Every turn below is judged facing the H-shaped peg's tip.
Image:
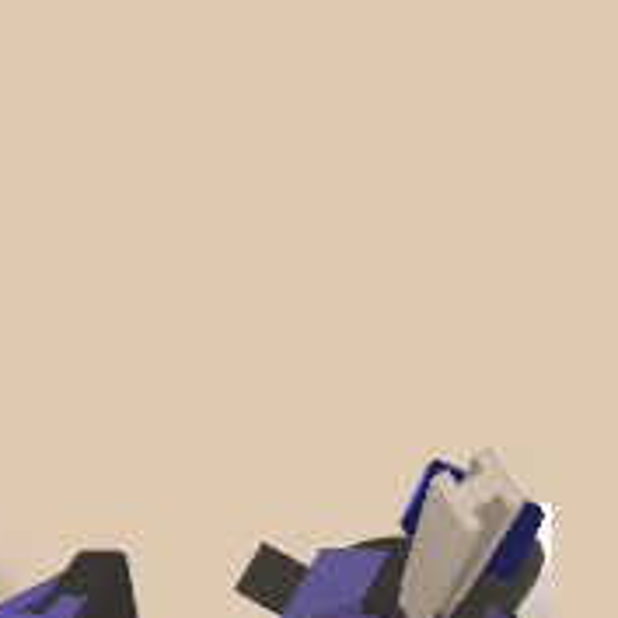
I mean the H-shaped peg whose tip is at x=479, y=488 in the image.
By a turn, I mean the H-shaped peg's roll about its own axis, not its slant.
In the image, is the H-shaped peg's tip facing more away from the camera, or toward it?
Toward
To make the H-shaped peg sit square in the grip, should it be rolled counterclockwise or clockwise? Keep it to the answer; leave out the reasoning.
Counterclockwise
